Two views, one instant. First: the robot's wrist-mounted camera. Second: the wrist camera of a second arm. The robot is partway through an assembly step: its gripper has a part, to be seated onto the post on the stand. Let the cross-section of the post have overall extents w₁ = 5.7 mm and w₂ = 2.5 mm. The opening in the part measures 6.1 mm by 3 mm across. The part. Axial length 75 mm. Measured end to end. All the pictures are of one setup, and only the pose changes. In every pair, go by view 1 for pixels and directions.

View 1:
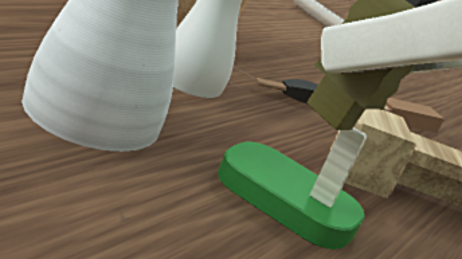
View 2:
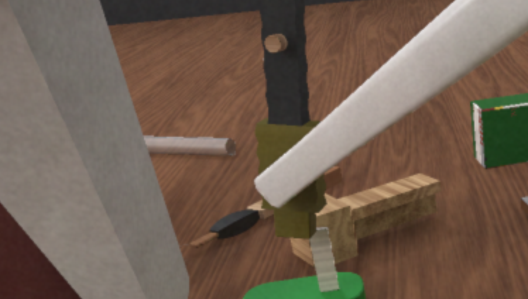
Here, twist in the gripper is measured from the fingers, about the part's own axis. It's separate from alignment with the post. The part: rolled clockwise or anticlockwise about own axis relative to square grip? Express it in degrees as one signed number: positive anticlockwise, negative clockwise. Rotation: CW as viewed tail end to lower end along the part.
+6
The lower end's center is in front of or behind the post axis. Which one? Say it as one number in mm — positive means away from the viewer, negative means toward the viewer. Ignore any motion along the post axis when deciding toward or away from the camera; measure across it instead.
-2.8
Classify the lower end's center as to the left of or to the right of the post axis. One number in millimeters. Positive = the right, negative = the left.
-6.6
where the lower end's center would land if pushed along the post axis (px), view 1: (327, 120)

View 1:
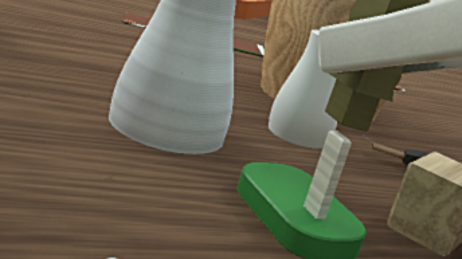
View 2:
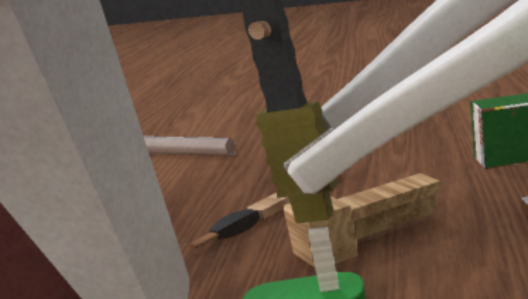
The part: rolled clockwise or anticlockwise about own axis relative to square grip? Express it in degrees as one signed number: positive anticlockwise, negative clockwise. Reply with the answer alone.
-25
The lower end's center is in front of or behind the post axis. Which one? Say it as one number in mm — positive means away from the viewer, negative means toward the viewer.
+0.2
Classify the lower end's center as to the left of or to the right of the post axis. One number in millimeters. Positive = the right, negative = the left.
+0.1
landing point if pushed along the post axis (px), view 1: (341, 135)
